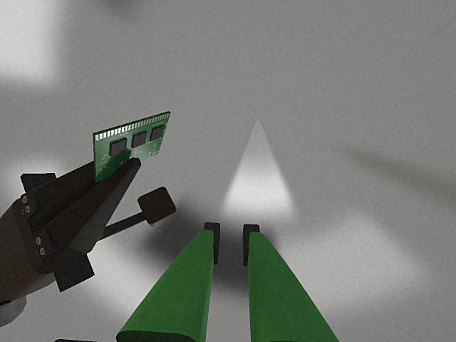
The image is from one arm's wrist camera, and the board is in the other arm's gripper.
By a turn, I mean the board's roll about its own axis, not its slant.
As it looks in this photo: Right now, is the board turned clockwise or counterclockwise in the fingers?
counterclockwise

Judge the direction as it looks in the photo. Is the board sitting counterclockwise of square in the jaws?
yes

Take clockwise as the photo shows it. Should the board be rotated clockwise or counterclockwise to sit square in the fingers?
clockwise
